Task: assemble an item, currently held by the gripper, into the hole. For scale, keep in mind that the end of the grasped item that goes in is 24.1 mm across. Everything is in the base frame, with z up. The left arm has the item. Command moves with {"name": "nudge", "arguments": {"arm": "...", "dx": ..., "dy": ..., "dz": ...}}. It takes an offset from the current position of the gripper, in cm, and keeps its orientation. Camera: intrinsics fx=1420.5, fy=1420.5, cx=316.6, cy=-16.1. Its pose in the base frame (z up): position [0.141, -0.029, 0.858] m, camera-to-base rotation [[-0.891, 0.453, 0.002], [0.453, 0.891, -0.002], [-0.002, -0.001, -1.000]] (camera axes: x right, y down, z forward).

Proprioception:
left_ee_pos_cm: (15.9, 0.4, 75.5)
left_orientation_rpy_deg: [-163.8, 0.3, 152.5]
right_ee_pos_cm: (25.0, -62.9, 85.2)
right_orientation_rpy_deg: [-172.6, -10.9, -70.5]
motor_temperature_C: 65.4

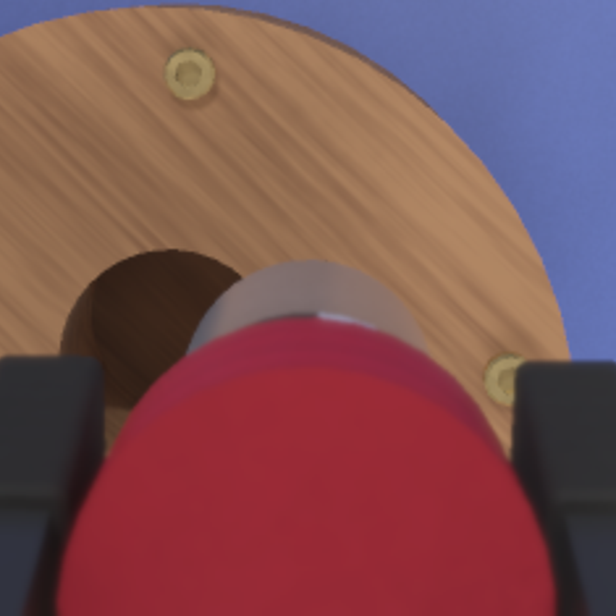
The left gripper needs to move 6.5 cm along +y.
{"name": "nudge", "arguments": {"arm": "left", "dx": 0.0, "dy": 6.5, "dz": 0.0}}

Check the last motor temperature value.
65.4 C

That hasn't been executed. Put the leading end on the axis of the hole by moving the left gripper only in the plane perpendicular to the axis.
{"name": "nudge", "arguments": {"arm": "left", "dx": 1.8, "dy": -0.2, "dz": 0.0}}
